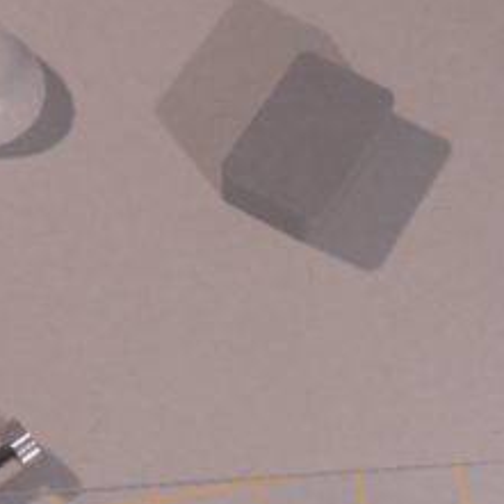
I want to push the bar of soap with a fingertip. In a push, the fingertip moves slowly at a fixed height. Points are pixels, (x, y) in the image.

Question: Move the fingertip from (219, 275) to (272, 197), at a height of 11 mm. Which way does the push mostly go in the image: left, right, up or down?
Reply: up

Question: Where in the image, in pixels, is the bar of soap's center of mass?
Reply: (307, 145)

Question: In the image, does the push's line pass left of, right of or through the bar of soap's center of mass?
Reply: Through it

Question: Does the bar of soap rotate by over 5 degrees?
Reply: No.
